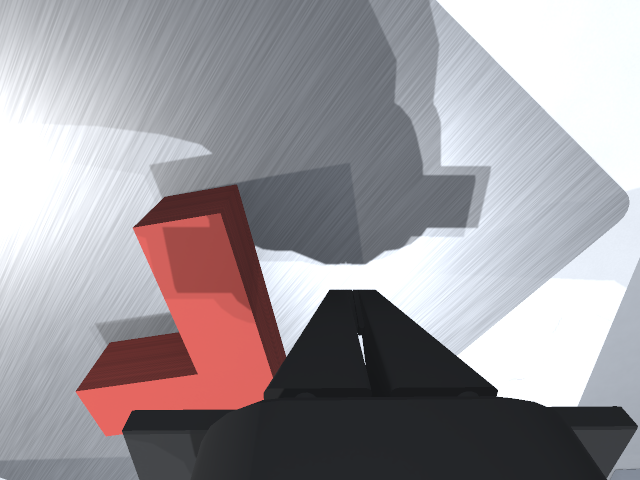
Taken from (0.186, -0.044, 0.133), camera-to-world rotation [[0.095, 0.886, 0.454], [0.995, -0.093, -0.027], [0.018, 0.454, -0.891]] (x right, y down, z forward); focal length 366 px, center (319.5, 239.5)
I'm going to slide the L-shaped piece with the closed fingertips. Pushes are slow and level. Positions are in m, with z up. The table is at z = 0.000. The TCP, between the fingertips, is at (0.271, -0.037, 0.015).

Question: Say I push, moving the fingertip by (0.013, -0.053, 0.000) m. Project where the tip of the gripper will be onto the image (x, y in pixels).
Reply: (225, 330)

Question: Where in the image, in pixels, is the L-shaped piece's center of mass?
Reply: (202, 336)

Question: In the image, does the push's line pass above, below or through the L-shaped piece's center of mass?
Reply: Through it

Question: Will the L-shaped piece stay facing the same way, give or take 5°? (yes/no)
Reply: yes

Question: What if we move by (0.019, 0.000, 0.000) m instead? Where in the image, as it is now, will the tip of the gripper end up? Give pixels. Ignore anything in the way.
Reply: (354, 330)

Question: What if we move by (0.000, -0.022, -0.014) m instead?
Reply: (296, 278)
